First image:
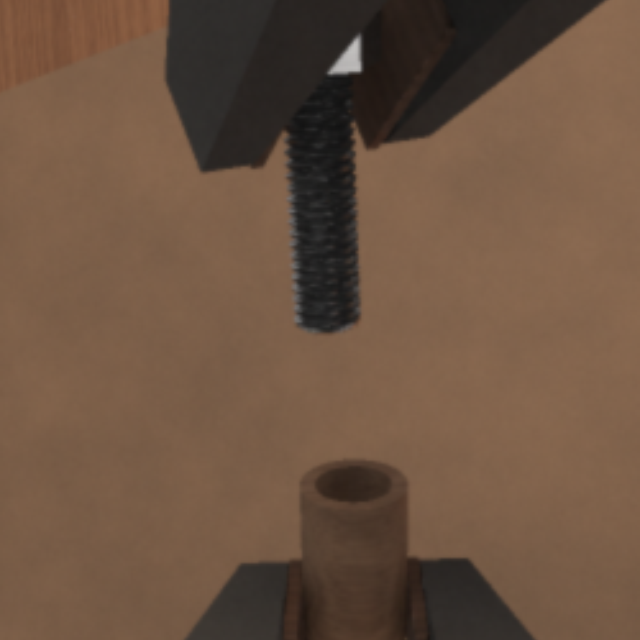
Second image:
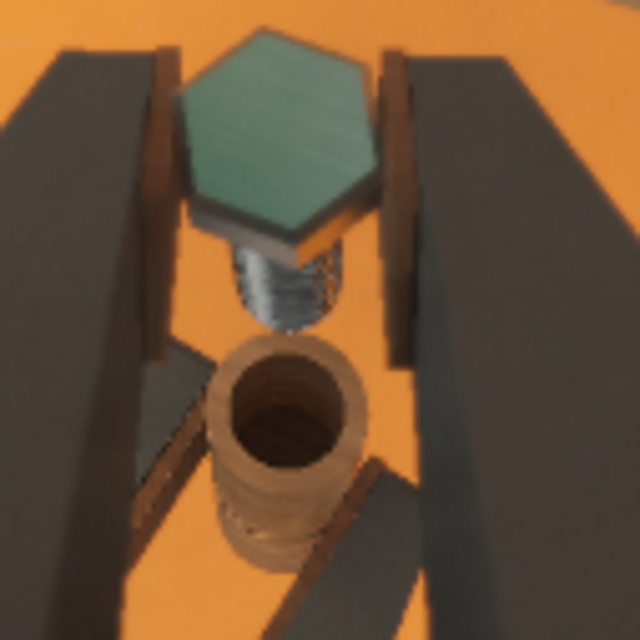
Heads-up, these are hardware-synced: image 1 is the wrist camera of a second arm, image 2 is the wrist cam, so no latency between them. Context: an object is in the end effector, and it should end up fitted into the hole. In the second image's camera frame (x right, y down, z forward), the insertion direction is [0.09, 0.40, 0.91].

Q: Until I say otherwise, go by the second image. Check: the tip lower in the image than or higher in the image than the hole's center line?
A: higher

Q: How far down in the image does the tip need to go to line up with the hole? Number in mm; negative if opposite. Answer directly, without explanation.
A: 5
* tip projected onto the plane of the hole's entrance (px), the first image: x=330, y=466
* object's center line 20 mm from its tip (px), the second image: x=283, y=200

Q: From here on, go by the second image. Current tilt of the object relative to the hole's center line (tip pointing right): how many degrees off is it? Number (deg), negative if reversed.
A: 1

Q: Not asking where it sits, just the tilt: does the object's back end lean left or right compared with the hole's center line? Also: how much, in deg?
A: 1° left
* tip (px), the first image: x=327, y=322
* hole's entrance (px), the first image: x=353, y=483
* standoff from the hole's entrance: 19 mm
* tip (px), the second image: x=289, y=281

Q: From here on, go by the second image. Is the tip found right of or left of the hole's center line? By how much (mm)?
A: 0 mm
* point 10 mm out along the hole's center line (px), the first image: x=352, y=407
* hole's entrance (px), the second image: x=286, y=410
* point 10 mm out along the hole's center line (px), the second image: x=287, y=382

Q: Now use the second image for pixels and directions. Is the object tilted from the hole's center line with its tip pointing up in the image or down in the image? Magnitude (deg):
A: 0°
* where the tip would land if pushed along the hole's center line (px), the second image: x=287, y=343
